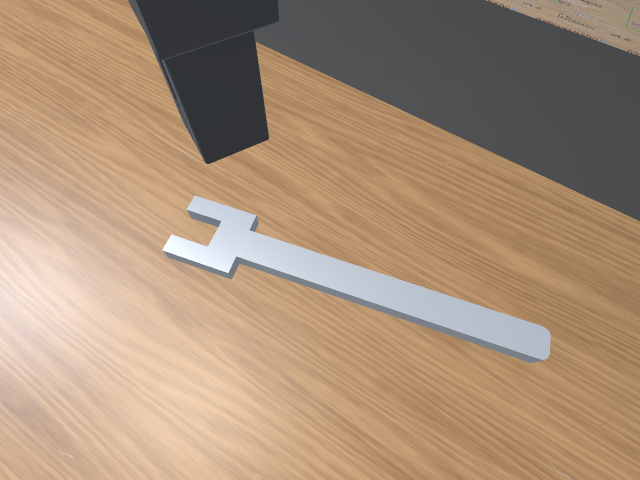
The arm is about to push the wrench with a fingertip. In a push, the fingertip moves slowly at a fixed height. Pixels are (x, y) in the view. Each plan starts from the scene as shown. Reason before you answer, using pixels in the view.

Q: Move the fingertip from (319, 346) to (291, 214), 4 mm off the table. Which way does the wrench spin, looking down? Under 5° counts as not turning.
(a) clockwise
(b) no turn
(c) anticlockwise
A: Center of mass: (334, 277)
Looking along the push, its line passes 13 mm left of the center of mass.
Pushing on the left turns it clockwise.
Answer: a

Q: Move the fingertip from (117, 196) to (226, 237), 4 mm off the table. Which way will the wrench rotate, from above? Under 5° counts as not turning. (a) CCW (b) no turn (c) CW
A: Center of mass: (334, 277)
Looking along the push, its line passes 1 mm right of the center of mass.
That leaves almost no lever to turn it.
Answer: b
